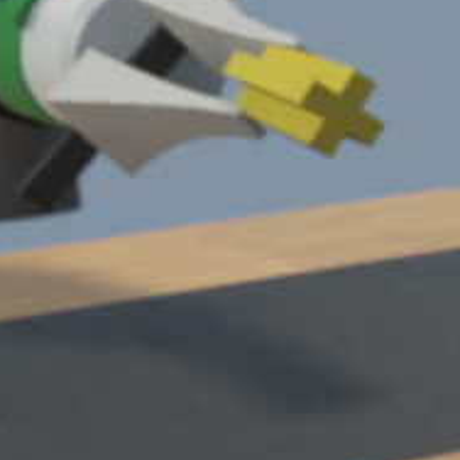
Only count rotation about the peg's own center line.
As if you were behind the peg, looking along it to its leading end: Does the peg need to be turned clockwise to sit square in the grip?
no
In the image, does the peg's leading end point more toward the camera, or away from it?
toward
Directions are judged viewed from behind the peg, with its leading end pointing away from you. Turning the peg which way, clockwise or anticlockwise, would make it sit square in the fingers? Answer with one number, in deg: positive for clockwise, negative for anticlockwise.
-10.0
